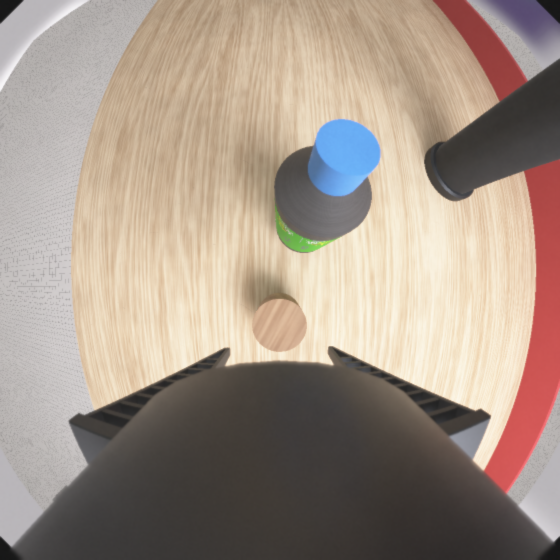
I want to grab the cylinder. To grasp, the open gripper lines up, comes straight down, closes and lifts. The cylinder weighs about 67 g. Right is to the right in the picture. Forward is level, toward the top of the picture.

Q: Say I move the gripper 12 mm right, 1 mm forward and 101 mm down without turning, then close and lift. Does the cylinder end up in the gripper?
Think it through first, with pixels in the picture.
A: Open fingertips: (261, 317) and (319, 316)
Their height above the table: 30 mm
Way in: a finger hits the cylinder at (255, 320).
Answer: No

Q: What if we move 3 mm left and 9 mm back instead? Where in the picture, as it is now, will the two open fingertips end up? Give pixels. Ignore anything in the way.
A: (225, 364) and (321, 364)

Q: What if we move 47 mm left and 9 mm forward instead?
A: (160, 333) and (249, 337)

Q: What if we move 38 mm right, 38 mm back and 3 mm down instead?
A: (292, 402) and (376, 395)

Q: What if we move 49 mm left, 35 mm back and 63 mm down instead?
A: (194, 361) and (257, 364)
